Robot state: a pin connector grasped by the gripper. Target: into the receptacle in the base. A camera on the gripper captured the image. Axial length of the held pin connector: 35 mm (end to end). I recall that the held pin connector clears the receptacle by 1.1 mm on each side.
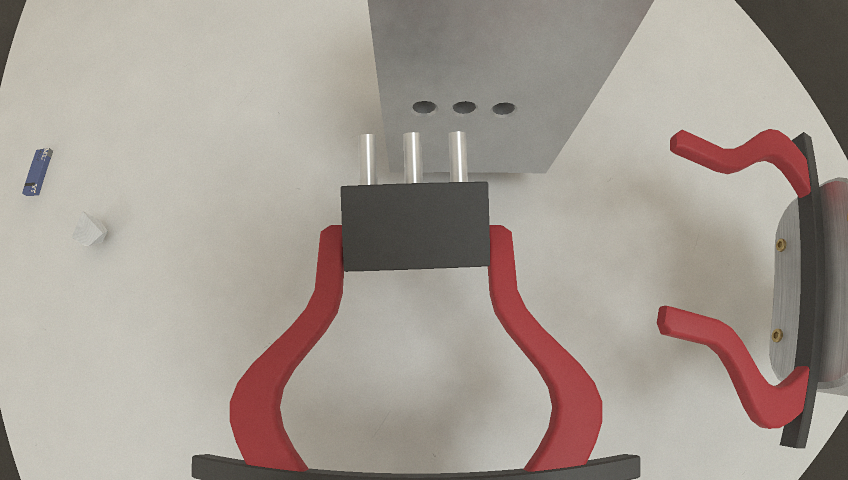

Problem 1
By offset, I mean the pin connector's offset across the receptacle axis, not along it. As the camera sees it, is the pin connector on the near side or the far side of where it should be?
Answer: the near side

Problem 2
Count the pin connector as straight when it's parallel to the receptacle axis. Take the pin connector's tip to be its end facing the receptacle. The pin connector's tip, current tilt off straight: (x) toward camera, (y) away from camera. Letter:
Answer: x

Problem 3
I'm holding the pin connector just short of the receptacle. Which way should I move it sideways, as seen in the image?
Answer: Right.
